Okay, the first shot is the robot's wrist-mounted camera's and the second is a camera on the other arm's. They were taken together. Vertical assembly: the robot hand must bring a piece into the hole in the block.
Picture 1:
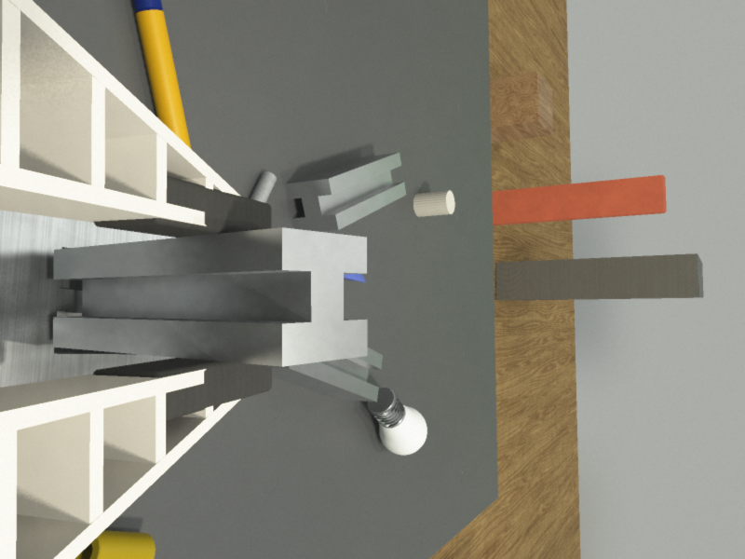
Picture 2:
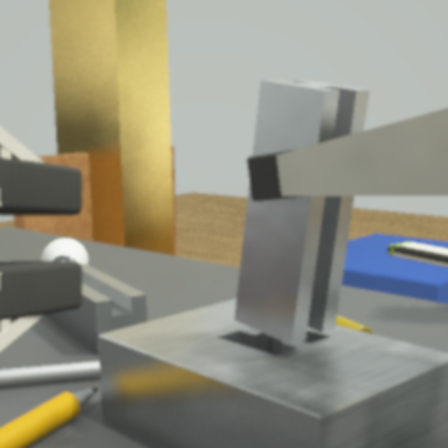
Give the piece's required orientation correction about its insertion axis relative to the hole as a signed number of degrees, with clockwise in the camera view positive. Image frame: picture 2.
5°
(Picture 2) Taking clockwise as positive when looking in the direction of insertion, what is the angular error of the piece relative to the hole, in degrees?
-5°
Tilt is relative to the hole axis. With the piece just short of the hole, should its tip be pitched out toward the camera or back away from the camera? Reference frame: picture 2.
Out toward the camera
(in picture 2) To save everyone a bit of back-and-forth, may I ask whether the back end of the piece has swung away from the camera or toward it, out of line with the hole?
Toward
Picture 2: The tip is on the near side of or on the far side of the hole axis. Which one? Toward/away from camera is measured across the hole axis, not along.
near side
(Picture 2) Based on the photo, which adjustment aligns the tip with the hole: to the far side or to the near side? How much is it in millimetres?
far side, 5 mm
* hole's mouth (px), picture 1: (102, 303)
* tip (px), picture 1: (99, 297)
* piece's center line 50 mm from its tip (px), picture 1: (224, 297)
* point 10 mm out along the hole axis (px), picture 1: (128, 303)
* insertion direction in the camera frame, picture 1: [-0.88, 0.03, 0.47]
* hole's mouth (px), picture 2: (273, 336)
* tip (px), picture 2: (284, 324)
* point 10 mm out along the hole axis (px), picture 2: (273, 308)
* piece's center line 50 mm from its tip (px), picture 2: (303, 178)
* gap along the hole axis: 6 mm
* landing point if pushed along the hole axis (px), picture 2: (284, 341)
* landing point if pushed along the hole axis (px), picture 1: (84, 298)
